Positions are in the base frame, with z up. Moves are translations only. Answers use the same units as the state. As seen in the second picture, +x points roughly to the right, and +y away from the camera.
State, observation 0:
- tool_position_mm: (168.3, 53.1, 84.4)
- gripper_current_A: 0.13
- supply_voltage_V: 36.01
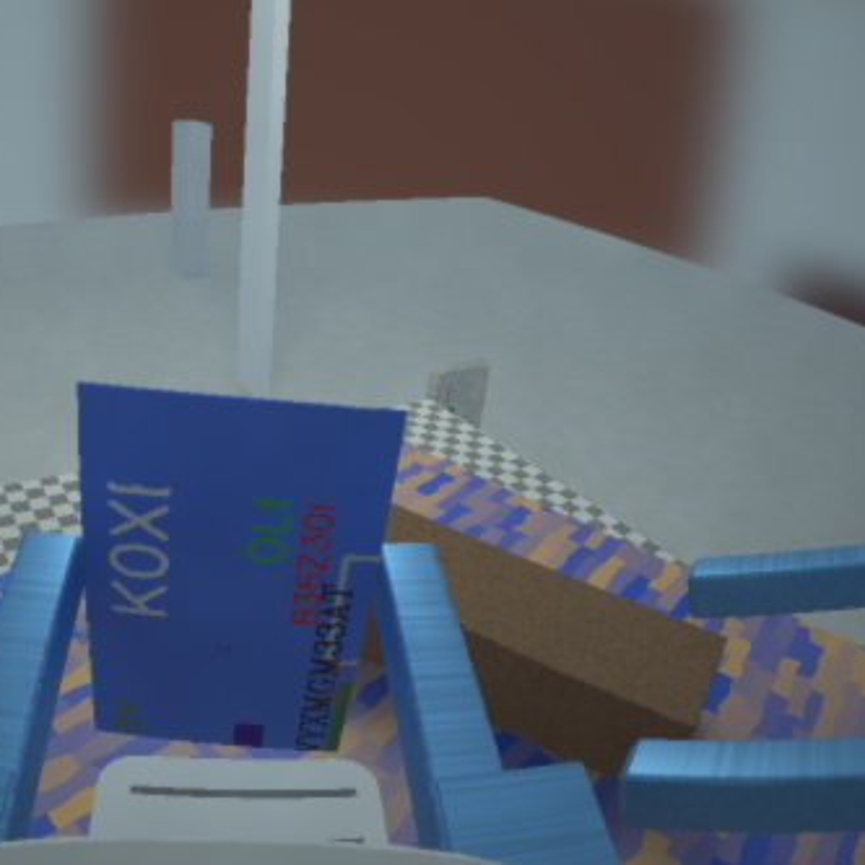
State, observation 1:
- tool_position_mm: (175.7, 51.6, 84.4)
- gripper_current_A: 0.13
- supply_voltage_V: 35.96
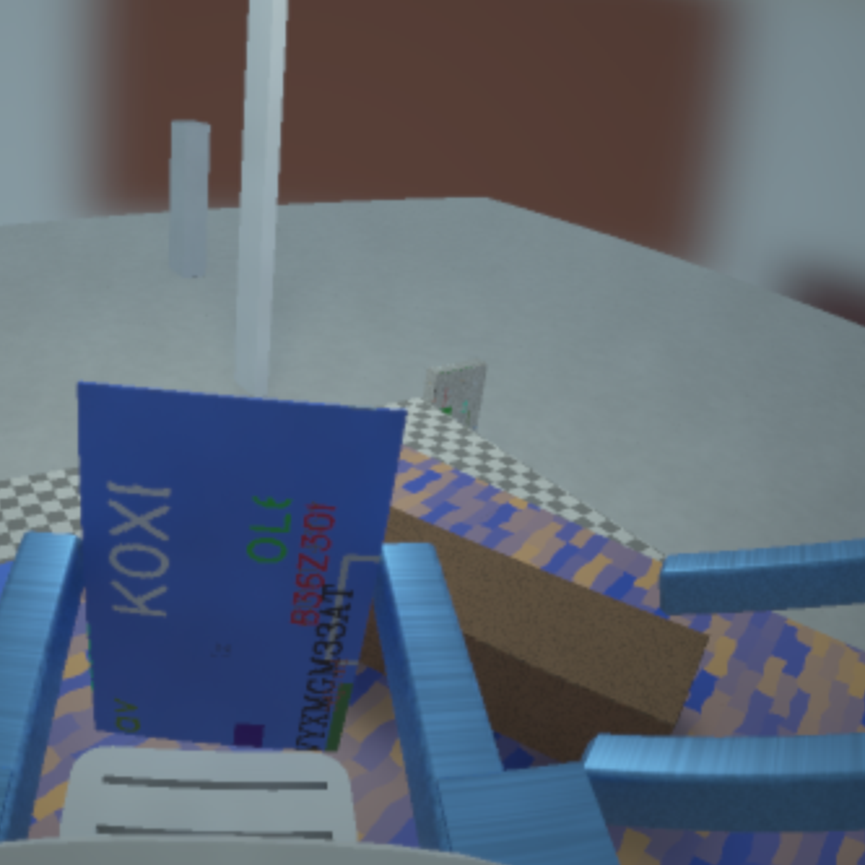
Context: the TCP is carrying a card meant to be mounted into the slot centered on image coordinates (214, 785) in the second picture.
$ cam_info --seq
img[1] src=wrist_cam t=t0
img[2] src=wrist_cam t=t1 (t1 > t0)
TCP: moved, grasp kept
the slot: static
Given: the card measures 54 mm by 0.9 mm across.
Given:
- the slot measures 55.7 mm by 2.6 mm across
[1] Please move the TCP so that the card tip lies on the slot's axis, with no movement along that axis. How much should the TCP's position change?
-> (-1.2, 5.5, 0.0)
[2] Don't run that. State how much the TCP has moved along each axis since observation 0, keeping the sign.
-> (7.4, -1.5, 0.0)
